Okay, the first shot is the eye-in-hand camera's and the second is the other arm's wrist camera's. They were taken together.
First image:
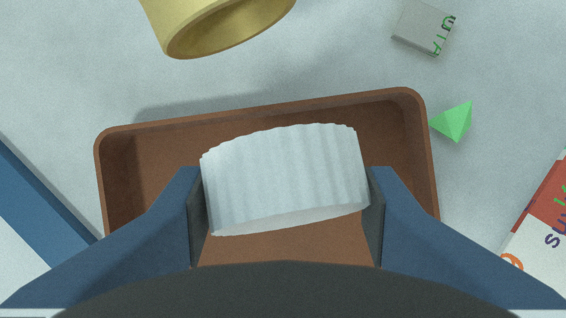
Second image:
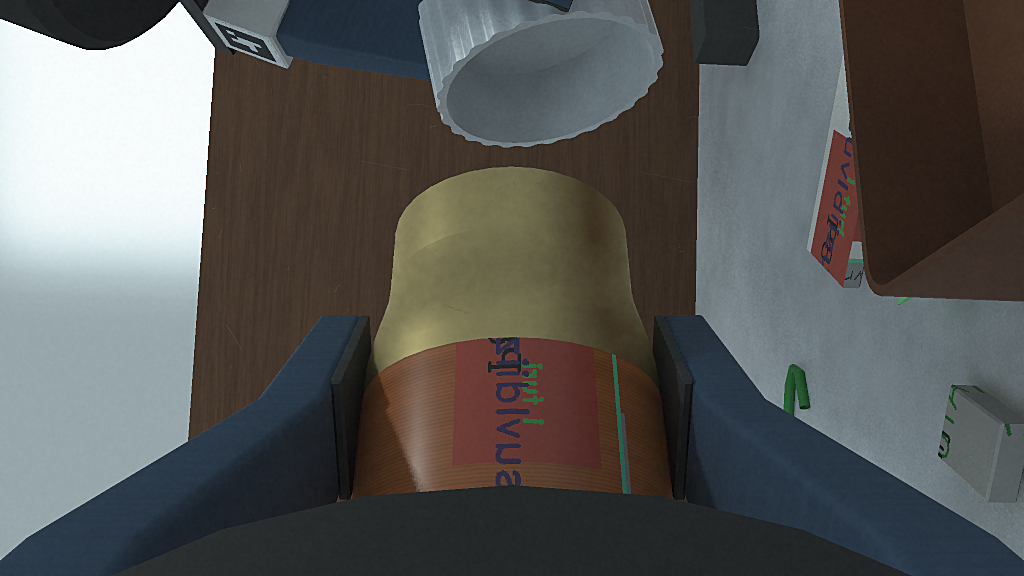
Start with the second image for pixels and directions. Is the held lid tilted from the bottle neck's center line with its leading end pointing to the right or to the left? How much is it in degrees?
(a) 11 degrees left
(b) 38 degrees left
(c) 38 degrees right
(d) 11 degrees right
d

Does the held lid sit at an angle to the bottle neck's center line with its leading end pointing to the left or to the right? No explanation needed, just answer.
Right

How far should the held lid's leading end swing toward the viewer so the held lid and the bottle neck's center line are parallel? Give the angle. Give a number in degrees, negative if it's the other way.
14

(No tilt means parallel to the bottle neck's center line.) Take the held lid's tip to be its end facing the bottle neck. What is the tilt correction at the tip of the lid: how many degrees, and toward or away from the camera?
14° toward the camera

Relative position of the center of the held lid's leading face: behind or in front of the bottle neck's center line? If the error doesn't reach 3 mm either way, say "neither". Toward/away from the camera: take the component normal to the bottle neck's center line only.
neither

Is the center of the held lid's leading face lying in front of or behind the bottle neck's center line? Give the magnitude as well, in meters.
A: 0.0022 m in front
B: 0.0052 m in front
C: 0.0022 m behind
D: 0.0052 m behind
A

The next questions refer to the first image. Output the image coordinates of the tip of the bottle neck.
[232, 26]

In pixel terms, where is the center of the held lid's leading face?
[278, 149]

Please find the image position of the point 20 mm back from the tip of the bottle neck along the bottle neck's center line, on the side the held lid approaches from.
[265, 97]

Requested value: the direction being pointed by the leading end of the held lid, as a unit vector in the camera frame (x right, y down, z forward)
[-0.18, -0.96, 0.22]

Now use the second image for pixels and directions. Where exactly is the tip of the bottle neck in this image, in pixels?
[510, 240]

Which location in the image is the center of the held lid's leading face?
[550, 87]

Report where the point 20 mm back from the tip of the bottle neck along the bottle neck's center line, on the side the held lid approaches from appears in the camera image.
[510, 149]

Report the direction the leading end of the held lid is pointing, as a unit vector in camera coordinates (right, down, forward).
[0.21, 0.92, -0.33]

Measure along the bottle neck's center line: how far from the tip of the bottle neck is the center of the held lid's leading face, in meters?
0.0332 m

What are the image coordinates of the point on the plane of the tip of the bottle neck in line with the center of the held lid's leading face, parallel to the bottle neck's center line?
[556, 230]

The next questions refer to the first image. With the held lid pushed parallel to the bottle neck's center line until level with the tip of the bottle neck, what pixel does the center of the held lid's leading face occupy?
[227, 38]

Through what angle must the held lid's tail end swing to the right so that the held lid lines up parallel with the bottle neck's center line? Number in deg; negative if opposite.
13
